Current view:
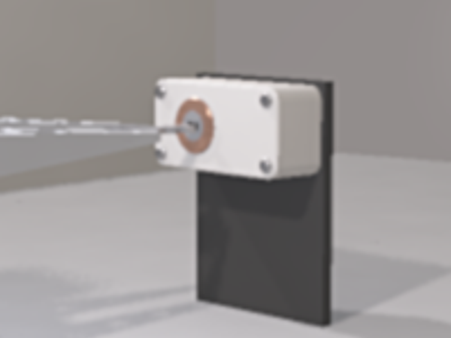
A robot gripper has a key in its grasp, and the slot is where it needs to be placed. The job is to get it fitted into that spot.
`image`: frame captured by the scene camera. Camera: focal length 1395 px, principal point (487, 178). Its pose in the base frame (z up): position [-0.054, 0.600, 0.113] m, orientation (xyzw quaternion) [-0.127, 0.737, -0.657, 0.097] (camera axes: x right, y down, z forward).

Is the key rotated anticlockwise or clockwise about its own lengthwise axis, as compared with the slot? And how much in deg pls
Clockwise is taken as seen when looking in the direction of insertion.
Can't tell exactly from this view: probably between 35 degrees clockwise and 14 degrees anticlockwise. A closer look or another angle would help.
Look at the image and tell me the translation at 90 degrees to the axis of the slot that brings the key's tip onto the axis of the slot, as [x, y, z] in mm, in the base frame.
[3.0, -1.1, 0.6]
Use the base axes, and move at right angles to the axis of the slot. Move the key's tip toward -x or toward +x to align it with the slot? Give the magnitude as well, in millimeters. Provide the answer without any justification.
+x, 3.0 mm
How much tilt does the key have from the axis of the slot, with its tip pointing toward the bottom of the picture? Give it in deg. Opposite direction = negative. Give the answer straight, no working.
0
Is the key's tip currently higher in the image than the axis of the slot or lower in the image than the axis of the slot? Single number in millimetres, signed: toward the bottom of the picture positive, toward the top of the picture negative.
1.0
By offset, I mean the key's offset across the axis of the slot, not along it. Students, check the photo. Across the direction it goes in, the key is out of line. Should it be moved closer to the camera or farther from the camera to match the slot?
Farther
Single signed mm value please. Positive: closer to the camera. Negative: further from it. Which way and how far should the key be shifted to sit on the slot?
-3.1
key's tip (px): (195, 128)
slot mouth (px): (192, 125)
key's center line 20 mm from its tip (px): (158, 130)
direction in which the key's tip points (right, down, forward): [0.61, -0.08, 0.79]
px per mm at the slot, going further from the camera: 1.5
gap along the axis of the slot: 1.5 mm
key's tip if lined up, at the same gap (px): (190, 126)
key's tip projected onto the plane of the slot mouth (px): (197, 127)
